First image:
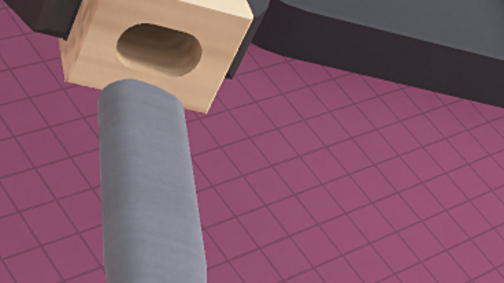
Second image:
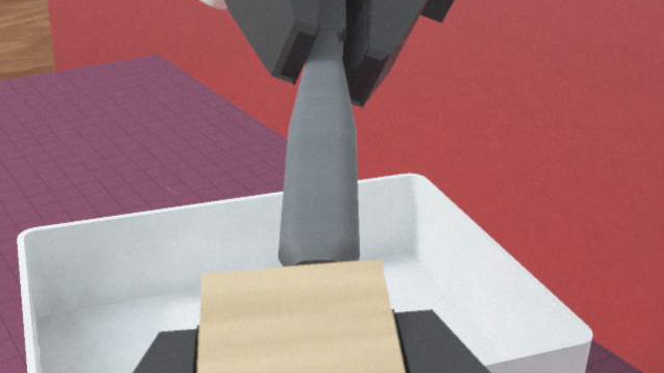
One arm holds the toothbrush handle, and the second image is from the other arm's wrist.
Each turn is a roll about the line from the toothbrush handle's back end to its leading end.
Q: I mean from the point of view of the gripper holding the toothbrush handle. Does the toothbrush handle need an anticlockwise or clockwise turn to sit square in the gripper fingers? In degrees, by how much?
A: Anticlockwise, 26 deg

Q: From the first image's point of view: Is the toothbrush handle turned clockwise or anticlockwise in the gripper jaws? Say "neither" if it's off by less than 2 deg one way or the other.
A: Clockwise

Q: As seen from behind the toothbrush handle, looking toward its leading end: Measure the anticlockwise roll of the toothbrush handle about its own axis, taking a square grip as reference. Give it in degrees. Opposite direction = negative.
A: -26

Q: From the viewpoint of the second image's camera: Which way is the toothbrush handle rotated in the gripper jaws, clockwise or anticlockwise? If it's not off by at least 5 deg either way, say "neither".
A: Anticlockwise
